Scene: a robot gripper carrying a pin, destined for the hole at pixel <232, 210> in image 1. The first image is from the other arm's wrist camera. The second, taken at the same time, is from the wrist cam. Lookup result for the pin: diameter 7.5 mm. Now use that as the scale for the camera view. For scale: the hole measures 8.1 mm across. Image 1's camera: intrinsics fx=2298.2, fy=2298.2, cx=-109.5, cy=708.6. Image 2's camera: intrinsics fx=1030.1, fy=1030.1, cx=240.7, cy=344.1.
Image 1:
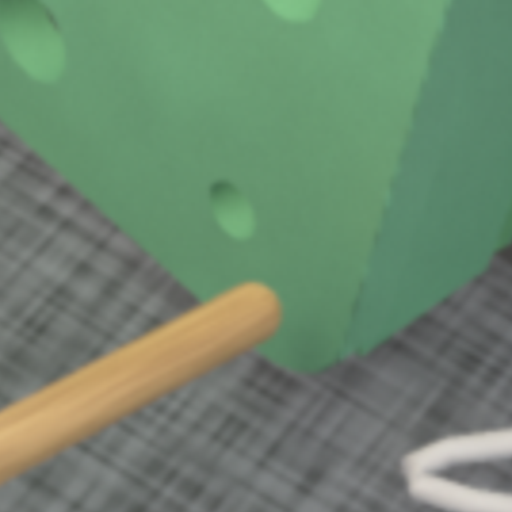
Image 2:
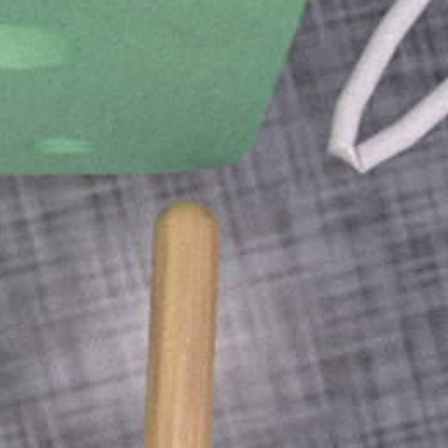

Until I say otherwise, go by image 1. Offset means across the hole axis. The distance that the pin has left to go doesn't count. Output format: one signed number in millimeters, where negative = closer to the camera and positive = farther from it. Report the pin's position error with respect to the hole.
-6.6
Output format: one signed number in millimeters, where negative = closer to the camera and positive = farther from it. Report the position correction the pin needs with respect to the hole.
6.6
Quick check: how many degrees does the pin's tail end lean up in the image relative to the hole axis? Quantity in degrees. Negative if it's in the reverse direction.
5
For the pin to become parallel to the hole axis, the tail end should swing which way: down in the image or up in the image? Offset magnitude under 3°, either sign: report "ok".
down
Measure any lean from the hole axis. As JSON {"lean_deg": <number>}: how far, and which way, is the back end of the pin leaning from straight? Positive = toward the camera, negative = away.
{"lean_deg": 2}
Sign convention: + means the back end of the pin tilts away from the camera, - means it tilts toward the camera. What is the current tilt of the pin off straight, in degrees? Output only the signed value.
-2
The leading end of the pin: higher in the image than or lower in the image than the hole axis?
lower
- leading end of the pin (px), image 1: (273, 302)
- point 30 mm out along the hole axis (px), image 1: (52, 328)
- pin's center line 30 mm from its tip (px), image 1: (81, 404)
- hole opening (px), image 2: (62, 146)
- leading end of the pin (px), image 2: (188, 201)
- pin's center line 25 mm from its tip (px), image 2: (177, 426)
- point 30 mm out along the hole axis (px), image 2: (66, 415)
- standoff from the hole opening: 6.4 mm
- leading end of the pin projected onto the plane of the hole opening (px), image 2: (187, 144)
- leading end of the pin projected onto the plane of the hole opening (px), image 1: (310, 276)
